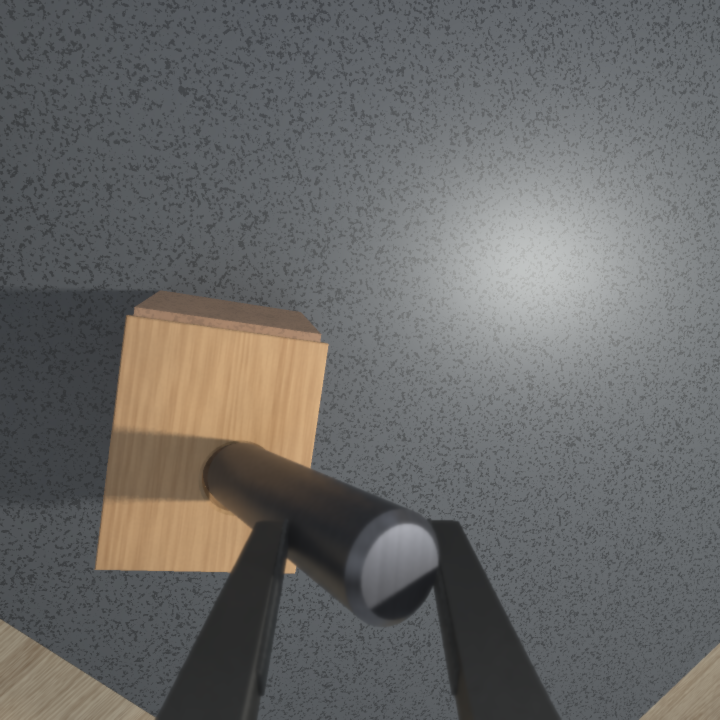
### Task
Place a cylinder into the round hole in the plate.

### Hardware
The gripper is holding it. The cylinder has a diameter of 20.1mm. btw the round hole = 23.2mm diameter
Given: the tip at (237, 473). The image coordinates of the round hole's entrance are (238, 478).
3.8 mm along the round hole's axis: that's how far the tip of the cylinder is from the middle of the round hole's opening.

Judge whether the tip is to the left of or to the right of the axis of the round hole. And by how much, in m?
0.0003 m left

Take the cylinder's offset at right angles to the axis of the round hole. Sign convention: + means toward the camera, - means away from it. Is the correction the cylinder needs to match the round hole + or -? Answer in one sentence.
The correction is -.

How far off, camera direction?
2.9 mm too close to the camera.

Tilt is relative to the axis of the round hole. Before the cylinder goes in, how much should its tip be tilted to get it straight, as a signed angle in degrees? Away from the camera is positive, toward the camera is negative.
-3.8°

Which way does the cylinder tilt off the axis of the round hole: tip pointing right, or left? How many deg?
17.0 degrees left

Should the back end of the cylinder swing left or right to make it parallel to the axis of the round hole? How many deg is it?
17.0 degrees left

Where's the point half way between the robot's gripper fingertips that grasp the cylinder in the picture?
(357, 529)

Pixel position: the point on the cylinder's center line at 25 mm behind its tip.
(266, 490)

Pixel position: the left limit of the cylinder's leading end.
(212, 478)

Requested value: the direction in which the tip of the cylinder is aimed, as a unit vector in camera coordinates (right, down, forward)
[-0.52, 0.00, 0.85]

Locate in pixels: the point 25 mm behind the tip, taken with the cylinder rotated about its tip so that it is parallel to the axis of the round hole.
(239, 501)

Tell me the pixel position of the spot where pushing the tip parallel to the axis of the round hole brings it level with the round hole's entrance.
(237, 469)

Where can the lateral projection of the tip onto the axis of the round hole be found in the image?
(239, 482)

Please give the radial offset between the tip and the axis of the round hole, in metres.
0.0029
